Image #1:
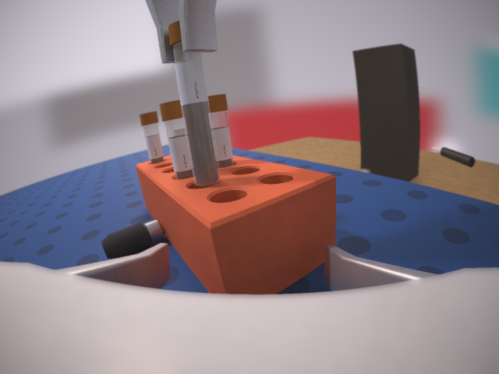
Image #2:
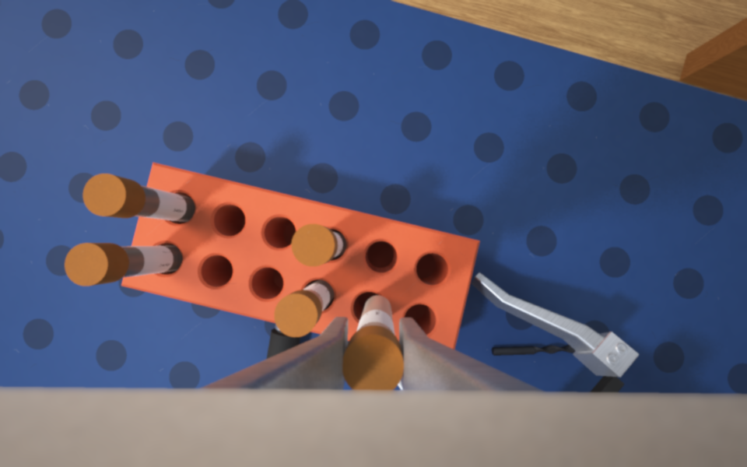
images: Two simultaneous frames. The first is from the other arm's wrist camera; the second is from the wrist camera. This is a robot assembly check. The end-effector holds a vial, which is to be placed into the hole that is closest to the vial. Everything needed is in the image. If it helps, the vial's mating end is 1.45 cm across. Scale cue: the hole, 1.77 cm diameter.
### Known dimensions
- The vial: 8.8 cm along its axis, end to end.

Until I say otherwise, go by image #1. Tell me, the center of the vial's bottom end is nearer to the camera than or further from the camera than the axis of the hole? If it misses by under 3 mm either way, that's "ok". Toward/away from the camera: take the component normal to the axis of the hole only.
nearer

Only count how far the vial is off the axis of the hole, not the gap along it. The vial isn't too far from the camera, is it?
No, it isn't.

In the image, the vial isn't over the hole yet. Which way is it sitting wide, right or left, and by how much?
Right, 3 mm

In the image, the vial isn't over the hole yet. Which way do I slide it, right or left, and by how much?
Left, 3 mm

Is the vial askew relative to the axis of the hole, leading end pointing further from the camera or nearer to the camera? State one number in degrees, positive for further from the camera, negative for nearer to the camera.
-1
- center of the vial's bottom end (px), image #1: [208, 183]
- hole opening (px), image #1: [203, 182]
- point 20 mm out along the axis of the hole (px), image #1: [196, 147]
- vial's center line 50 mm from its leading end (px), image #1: [192, 91]
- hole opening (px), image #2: [369, 308]
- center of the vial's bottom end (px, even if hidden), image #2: [377, 308]
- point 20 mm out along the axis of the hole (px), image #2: [368, 316]
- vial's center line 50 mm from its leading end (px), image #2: [375, 331]
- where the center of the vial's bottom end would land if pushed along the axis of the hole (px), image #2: [377, 308]
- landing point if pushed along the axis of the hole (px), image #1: [208, 183]

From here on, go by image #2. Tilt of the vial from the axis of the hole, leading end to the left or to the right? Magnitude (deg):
right, 1°
